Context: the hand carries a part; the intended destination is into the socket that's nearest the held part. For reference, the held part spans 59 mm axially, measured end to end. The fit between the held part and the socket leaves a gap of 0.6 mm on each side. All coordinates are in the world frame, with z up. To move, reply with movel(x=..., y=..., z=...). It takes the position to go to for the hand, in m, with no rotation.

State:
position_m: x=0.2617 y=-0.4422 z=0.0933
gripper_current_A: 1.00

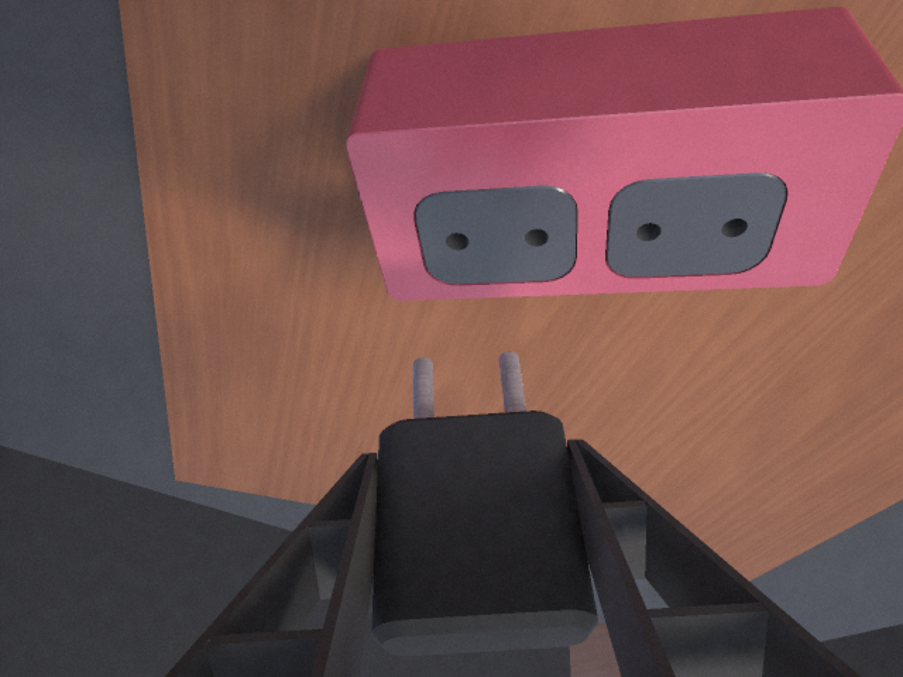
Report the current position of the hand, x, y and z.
x=0.2617 y=-0.4422 z=0.0933

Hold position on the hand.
movel(x=0.2617, y=-0.4422, z=0.0933)
